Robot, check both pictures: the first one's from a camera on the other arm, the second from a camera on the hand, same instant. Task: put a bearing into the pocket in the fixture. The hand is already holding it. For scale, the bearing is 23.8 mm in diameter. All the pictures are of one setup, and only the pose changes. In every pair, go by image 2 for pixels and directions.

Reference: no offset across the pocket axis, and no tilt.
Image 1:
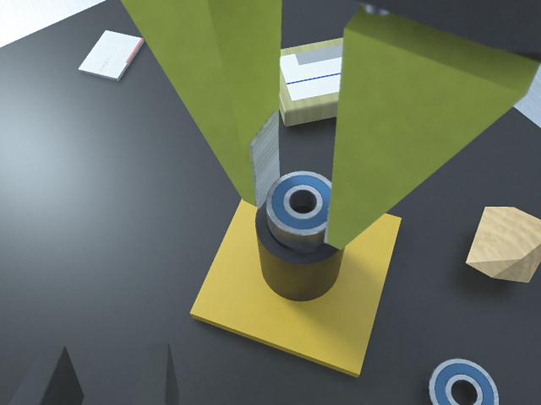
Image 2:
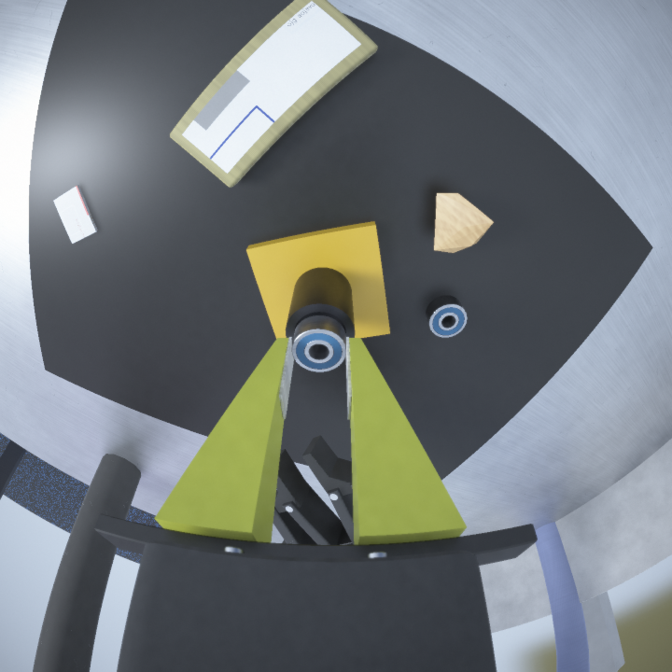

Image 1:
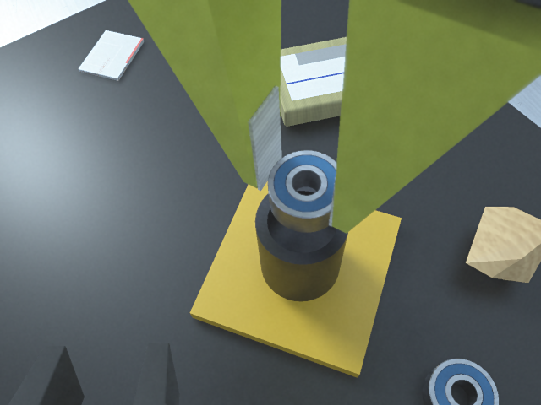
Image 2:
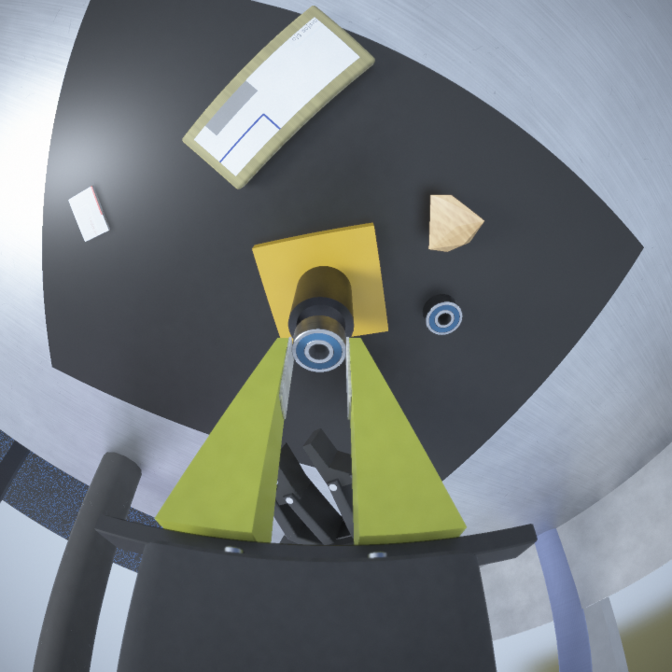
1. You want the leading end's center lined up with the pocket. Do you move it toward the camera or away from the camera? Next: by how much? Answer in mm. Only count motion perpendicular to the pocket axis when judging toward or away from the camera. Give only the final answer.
Away, 1.8 mm

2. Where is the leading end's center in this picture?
(319, 337)

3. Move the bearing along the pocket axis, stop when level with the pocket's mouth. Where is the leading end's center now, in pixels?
(321, 323)

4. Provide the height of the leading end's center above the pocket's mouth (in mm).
12.2 mm

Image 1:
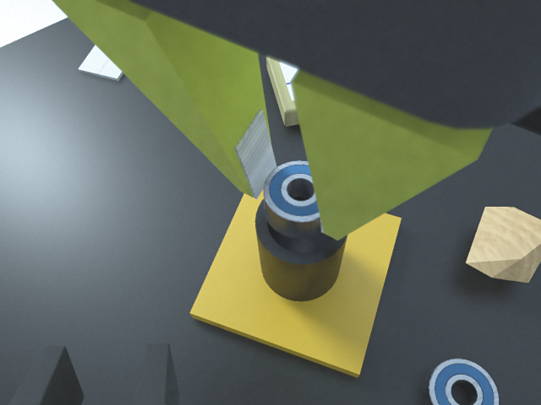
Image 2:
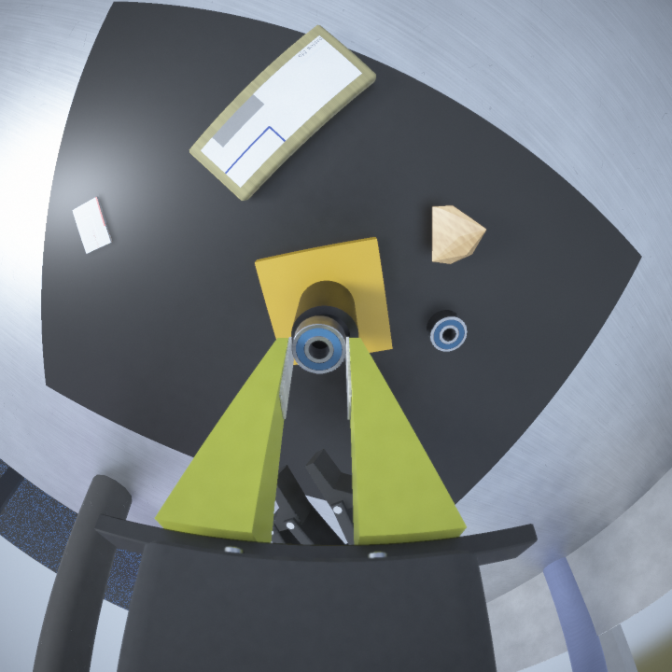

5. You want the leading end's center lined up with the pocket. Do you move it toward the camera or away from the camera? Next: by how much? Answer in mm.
Away, 1.1 mm

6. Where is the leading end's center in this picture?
(320, 340)

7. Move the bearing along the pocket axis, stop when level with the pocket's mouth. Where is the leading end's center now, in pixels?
(320, 334)

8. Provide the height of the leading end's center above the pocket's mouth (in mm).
5.3 mm
